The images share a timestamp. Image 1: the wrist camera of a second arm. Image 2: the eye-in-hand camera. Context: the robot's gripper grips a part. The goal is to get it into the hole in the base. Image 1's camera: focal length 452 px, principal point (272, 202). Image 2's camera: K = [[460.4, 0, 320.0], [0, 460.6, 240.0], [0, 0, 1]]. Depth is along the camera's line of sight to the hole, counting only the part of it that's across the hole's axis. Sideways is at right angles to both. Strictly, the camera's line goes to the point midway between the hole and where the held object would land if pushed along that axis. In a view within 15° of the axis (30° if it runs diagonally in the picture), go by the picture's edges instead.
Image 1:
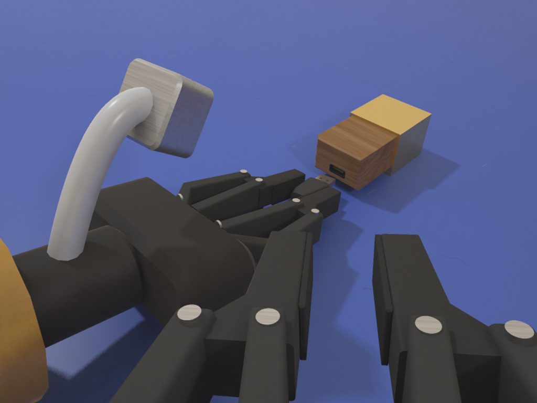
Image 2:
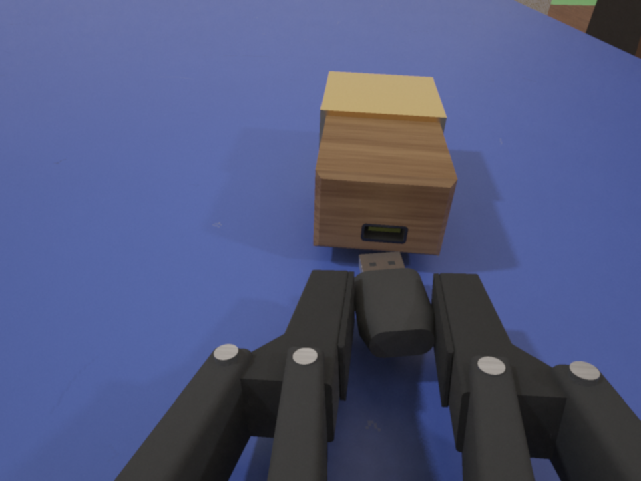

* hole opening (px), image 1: (337, 171)
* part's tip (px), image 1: (328, 179)
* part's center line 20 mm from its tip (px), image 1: (312, 190)
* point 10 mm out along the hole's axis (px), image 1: (328, 177)
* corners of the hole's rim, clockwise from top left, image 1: (330, 164), (344, 172), (343, 177), (330, 170)
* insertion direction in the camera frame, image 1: [0.70, -0.45, 0.56]
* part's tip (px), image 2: (379, 258)
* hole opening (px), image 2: (384, 233)
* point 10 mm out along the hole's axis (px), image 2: (385, 254)
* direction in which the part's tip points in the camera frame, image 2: [-0.04, -0.53, 0.85]
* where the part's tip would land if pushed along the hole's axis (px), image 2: (378, 242)
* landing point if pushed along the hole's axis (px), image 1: (335, 174)
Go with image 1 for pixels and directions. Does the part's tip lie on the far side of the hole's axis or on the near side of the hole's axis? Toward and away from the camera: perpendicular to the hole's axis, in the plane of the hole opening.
far side
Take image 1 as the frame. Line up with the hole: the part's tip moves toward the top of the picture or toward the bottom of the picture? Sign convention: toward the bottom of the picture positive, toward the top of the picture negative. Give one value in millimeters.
-1
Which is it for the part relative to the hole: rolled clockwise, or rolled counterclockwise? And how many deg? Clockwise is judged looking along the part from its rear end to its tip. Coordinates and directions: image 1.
counterclockwise, 6 degrees
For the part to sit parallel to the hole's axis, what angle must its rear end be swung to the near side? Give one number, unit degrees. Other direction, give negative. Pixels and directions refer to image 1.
-8
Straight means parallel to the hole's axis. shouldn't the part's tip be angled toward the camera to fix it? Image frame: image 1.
yes
